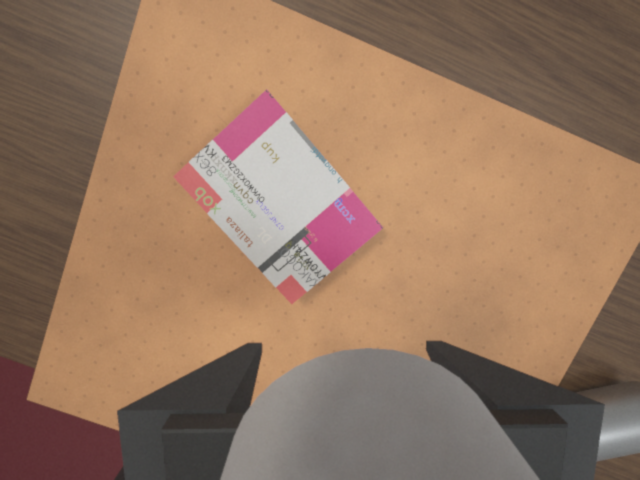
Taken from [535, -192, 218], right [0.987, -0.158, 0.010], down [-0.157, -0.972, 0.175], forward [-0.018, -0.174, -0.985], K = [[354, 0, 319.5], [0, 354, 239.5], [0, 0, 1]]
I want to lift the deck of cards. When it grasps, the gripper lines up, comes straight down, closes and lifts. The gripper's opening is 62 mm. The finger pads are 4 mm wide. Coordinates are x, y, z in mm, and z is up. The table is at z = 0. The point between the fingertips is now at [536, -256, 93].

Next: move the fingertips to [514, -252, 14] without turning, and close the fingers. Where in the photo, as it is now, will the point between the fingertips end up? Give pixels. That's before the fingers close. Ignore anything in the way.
[296, 283]

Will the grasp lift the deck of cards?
No.
